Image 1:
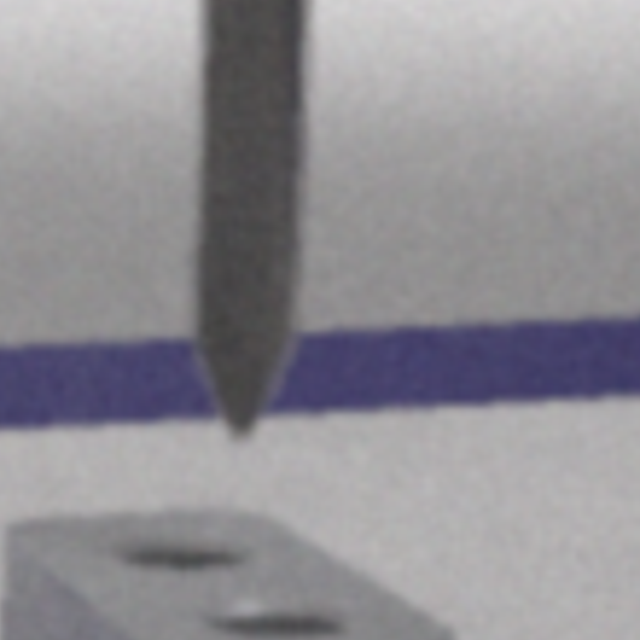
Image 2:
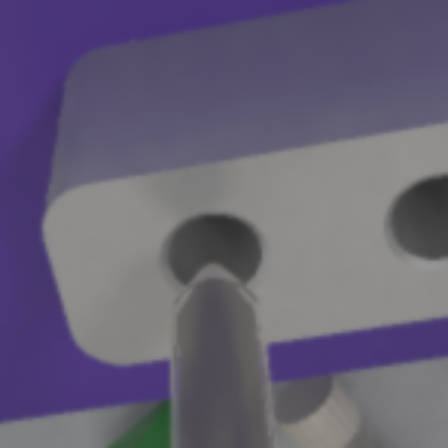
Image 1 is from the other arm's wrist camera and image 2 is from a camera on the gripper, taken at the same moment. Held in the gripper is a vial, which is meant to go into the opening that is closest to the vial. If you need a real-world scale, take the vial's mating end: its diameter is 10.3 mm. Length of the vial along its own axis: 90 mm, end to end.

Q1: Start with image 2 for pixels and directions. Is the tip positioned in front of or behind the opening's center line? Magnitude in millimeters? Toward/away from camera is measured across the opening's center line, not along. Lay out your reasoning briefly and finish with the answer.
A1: Image 2: tip at (213, 272), opening at (214, 259)
Image 1: tip at (240, 436), opening at (183, 553)
Let g be the gap along the axis, d the offset away from image 2's camera, and s the offset to the right in image 2
s ≈ -0.3 mm
In image 2 it looks 1.5 mm out along the axis: 0.53 g + 0.85 d = 1.5
In image 1 it looks 11.0 mm out along the axis: 0.98 g - 0.03 d - 0.2 s = 11.0
Solving: g = 11.0 mm, d = -5.1 mm
Final answer: 5.1 mm in front
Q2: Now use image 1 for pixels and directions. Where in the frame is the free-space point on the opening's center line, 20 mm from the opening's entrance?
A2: (189, 341)
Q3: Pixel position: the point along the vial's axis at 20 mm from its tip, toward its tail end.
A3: (248, 220)
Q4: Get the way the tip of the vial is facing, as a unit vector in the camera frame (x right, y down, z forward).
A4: [0.01, 0.94, 0.35]
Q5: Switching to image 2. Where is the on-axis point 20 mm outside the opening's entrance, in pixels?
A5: (218, 352)
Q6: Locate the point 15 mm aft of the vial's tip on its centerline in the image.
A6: (218, 346)
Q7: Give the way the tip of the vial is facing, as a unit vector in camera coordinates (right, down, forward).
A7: [0.00, -0.61, 0.79]
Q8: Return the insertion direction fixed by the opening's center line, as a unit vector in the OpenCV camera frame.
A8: [0.02, -0.61, 0.79]
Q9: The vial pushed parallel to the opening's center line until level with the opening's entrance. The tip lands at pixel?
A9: (211, 224)
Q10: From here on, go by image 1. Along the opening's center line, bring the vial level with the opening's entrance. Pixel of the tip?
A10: (236, 551)
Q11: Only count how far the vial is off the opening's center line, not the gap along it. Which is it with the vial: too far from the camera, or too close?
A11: Too far from the camera, 1.1 mm.
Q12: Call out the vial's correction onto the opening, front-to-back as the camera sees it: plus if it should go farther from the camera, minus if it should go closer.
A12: -1.1 mm
